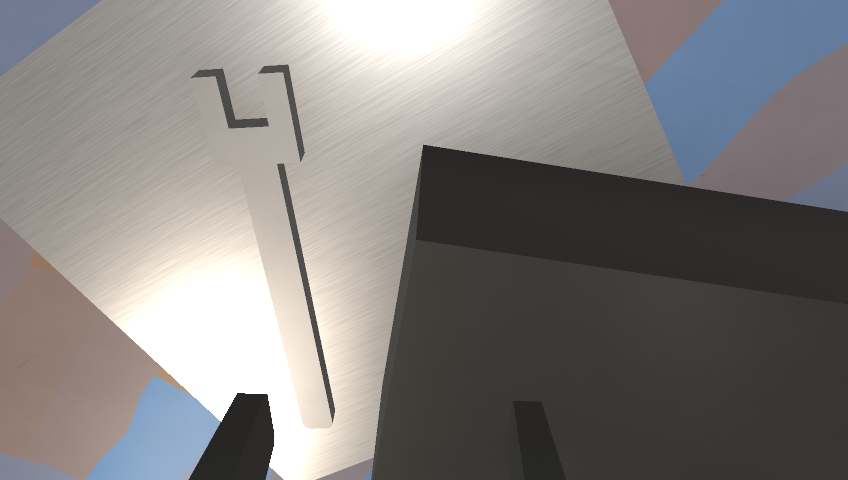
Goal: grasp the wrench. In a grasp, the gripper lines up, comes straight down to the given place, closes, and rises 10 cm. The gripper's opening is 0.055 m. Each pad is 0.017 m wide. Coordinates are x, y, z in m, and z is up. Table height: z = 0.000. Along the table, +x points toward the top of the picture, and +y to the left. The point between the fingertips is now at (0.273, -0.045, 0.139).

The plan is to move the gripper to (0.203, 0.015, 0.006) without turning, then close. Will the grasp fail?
No.
